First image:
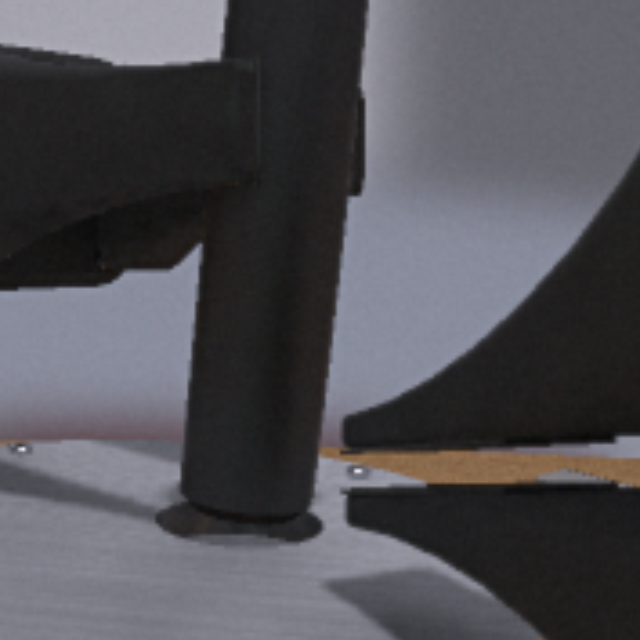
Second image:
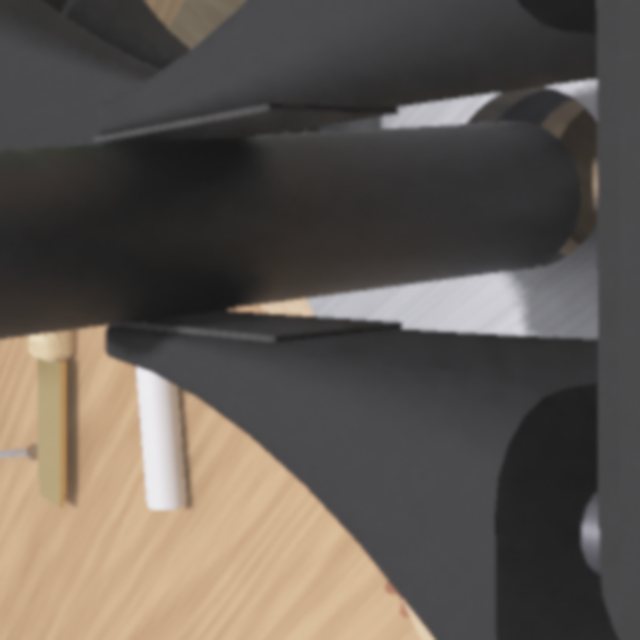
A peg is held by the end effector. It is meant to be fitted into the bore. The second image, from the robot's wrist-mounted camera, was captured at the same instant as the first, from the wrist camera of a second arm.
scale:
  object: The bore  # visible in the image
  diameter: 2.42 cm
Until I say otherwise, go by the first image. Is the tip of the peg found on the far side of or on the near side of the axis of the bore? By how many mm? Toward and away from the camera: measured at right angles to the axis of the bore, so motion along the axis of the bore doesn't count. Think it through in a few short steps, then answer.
The first image: tip at [244, 508], bore at [239, 520]
The second image: tip at [523, 195], bore at [522, 178]
Let g be the gap along the axis, d the offset away from the first image's camera, and s the offset to the right in the first image
s ≈ 0.7 mm
In the first image it looks 1.8 mm out along the axis: 0.96 g + 0.29 d = 1.8
In the second image it looks -0.2 mm out along the axis: 0.61 g - 0.56 d + 0.56 s = -0.2
Solving: g = 1.2 mm, d = 2.3 mm
Final answer: Far side, 2.3 mm
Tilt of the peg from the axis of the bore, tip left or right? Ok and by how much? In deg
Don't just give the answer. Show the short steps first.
Tip at [244, 508]
50 mm back along its center line: [281, 157]
If it were straight, that would be at [261, 155]
The difference has a component of 20.8 px right
At about 7.34 px/mm, that's 20.8 / 7.34 = 2.8 mm
Its rear end leans asin(2.8 / 50) = 3° that way, so its tip points left
Final answer: Left, 3°
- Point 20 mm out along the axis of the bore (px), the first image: [245, 381]
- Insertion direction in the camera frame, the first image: [-0.04, 0.95, 0.30]
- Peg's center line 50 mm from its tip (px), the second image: [203, 225]
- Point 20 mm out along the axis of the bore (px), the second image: [411, 181]
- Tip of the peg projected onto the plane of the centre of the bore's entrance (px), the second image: [529, 195]
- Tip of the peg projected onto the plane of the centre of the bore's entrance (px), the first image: [244, 516]
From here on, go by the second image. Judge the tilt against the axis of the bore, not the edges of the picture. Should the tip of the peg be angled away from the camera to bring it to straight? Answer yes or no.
yes
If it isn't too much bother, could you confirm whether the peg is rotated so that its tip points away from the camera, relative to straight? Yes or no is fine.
No
